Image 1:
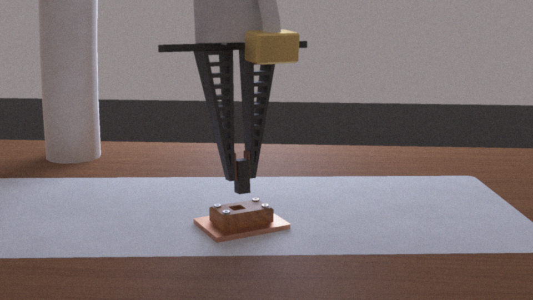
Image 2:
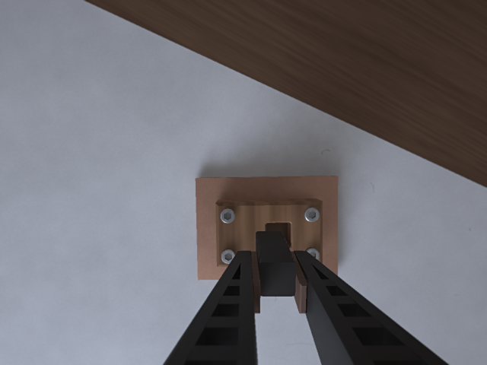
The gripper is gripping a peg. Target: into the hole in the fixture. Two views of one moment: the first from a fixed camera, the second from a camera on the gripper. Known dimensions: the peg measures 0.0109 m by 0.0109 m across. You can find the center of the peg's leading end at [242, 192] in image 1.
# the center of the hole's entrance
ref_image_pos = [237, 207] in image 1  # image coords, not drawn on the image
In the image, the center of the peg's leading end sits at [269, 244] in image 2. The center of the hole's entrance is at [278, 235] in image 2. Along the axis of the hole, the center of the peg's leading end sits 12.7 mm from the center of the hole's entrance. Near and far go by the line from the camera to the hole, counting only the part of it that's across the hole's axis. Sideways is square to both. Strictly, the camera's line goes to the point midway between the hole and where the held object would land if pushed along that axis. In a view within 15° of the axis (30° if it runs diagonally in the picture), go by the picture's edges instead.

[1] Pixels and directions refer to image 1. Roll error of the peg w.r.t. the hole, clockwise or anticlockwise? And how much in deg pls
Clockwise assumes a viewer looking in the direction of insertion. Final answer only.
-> Clockwise, 1°
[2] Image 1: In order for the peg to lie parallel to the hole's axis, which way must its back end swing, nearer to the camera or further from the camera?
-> Nearer
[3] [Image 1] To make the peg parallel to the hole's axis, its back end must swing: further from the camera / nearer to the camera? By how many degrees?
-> Nearer, 5°
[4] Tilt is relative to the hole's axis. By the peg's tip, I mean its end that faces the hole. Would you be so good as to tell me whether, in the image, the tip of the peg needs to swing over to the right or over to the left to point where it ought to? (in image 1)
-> It needs to swing 2° over to the left.
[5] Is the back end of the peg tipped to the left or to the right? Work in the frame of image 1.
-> left
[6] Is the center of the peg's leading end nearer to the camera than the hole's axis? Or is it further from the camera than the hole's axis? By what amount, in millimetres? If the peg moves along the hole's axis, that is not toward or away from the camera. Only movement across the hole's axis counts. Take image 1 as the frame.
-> Further, 2.7 mm
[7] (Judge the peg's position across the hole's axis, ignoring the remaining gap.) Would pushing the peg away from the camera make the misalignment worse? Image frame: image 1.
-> Yes
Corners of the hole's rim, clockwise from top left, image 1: [228, 206], [240, 204], [245, 208], [233, 210]
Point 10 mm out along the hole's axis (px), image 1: [237, 196]
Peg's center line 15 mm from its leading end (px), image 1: [241, 175]
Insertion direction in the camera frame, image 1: [-0.01, 0.97, 0.25]
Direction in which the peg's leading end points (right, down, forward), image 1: [0.03, 0.99, 0.16]
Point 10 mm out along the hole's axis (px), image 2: [281, 241]
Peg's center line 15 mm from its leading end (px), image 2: [273, 260]
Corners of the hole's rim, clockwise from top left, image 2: [265, 222], [291, 222], [291, 247], [266, 248]
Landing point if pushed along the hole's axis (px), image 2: [266, 236]
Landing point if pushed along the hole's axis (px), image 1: [242, 206]
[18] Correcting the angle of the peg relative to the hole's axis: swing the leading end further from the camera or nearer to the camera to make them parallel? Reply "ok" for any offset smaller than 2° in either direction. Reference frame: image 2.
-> Further
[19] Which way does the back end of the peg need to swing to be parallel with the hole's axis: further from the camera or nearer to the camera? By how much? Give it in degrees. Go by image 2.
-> Nearer, 5°
